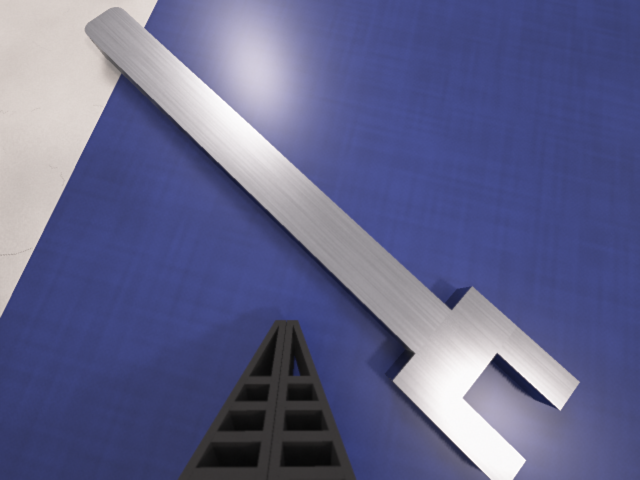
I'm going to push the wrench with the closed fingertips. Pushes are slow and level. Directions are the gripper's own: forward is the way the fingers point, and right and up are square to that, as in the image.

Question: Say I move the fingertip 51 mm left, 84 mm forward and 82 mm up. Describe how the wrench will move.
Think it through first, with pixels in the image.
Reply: The push goes from (287, 335) to (185, 76).
In the image, it goes mostly up.
The center of mass is at (306, 216).
The push's line passes left of the center of mass.
Pushing up, left of the center of mass, turns it clockwise.
Answer: It slides, and turns clockwise by about 10° (seen from above).

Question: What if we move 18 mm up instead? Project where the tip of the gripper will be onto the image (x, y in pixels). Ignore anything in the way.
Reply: (285, 301)

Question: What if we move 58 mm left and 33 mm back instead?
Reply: (75, 430)

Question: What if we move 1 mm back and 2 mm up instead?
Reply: (287, 335)

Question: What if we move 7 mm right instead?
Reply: (306, 335)

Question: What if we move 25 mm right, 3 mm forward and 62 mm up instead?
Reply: (366, 179)
